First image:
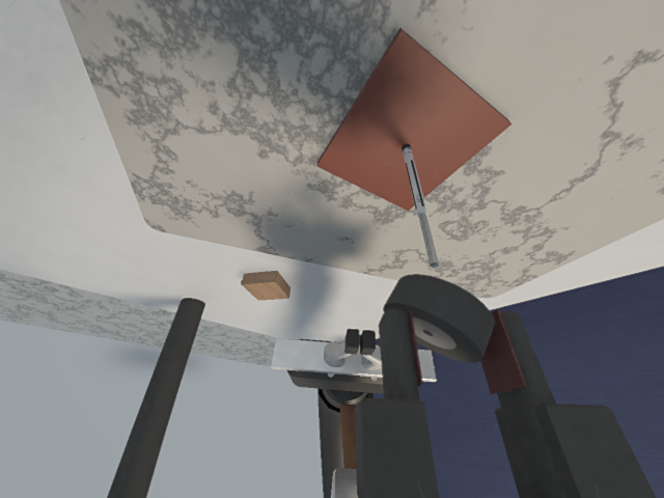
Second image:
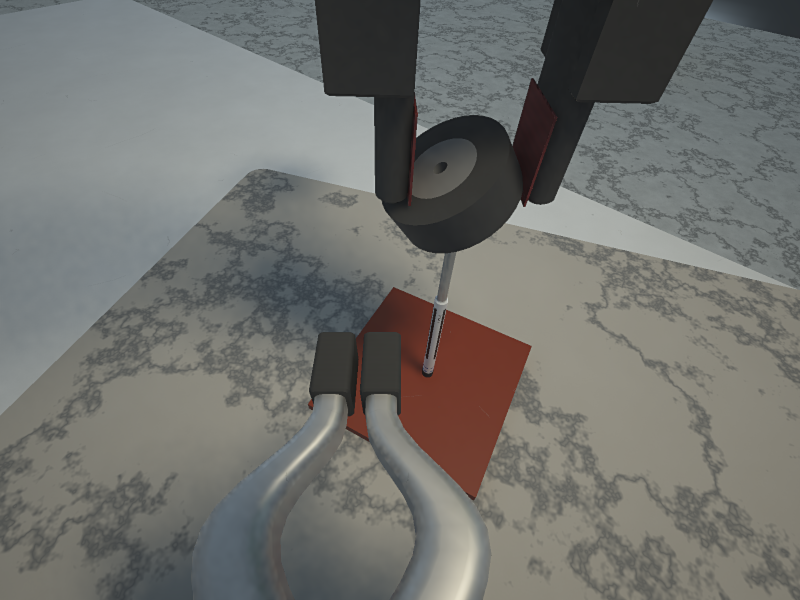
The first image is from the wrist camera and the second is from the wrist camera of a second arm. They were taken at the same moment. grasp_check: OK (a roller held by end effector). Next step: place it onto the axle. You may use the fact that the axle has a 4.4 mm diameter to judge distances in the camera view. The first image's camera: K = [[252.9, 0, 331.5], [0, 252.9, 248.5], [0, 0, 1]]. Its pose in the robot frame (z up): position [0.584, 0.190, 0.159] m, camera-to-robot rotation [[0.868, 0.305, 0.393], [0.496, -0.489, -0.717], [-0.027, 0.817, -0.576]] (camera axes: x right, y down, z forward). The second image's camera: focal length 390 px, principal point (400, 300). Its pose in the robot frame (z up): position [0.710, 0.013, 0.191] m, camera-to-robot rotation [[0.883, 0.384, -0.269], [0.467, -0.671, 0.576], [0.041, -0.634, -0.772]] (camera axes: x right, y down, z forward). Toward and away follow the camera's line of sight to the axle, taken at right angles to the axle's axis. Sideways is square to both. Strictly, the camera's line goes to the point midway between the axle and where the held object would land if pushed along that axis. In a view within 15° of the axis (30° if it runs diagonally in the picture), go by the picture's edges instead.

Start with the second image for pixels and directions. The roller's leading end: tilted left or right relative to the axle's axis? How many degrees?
29.3 deg right

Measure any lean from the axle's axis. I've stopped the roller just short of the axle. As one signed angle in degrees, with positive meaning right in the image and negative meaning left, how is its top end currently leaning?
-29.3°

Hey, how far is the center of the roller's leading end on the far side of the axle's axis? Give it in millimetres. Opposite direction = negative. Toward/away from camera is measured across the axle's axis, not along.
-1.0

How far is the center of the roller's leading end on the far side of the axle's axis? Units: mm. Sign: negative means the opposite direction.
-1.0

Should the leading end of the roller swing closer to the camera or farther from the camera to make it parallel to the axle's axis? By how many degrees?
15.3 deg closer
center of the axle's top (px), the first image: (434, 265)
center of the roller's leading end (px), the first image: (441, 302)
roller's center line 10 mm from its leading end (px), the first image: (432, 321)
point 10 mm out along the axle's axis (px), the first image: (439, 283)
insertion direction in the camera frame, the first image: [0.03, -0.82, 0.58]
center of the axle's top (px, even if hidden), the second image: (452, 241)
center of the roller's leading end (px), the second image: (459, 201)
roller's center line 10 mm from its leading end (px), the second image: (447, 180)
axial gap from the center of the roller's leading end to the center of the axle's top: 19.1 mm
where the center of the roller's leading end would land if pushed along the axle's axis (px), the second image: (451, 243)
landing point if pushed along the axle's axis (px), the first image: (433, 266)
